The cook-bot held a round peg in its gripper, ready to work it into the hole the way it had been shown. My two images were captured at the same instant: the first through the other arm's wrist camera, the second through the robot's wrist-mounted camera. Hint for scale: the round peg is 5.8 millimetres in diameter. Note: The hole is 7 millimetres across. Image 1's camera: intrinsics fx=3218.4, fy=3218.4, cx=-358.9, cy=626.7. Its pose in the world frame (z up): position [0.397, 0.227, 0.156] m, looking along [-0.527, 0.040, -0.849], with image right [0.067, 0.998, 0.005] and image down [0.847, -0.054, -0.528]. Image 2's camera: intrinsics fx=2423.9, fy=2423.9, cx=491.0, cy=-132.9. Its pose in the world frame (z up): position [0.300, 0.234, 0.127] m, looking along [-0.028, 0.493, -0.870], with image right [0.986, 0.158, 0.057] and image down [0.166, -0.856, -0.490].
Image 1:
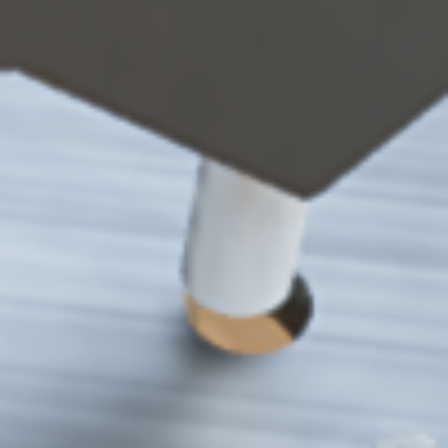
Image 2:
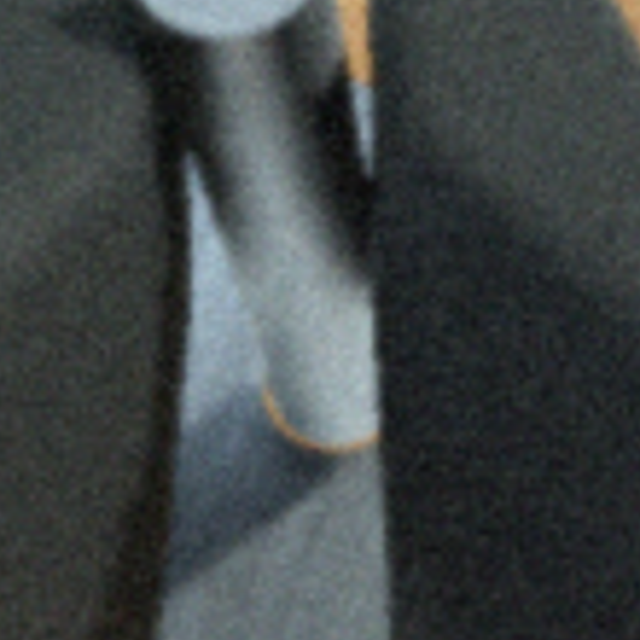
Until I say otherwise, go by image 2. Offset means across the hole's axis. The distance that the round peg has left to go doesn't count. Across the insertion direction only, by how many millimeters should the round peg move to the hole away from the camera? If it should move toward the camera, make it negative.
+1.1 mm
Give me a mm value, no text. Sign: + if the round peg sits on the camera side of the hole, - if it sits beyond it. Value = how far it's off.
1.1
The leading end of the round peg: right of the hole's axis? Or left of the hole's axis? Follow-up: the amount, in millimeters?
Left, 0.1 mm
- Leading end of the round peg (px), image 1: (235,274)
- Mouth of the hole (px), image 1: (247,300)
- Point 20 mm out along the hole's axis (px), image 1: (316,45)
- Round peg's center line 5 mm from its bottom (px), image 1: (248,208)
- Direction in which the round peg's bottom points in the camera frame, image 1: [0.02, 0.59, 0.81]
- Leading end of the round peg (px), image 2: (336,380)
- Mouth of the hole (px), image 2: (337,374)
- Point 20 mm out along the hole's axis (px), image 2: (338,212)
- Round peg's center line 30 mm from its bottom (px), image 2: (268,108)
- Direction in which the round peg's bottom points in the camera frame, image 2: [0.02, 0.49, 0.87]
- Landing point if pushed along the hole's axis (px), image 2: (336,397)
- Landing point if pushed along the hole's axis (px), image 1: (227,304)
